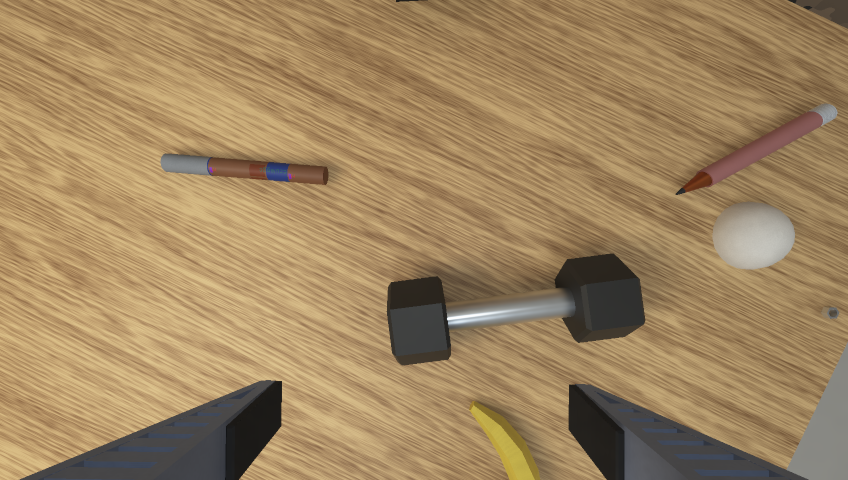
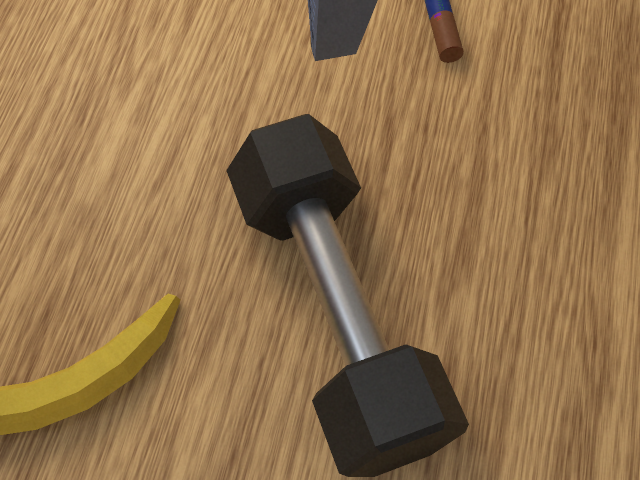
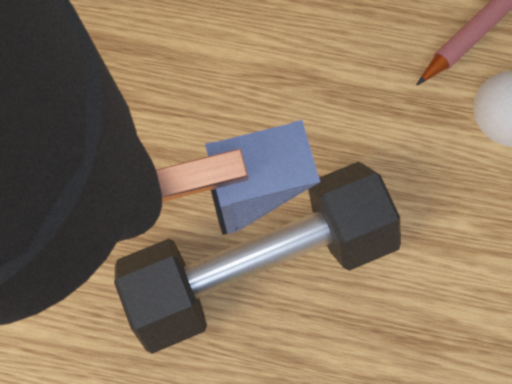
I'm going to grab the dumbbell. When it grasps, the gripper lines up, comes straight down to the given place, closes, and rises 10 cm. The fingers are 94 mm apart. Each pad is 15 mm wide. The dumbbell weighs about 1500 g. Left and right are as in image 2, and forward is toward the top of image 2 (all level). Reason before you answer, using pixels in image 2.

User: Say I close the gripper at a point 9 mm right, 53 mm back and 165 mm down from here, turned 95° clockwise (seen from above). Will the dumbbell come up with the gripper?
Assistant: Open fingertips: [238, 273] and [414, 251]
Their height above the table: 36 mm
Way in: clear.
The fingers overlap it by 5 mm from their tips.
They meet a corner or a slope.
That's too steep for friction to hold.
Answer: No.
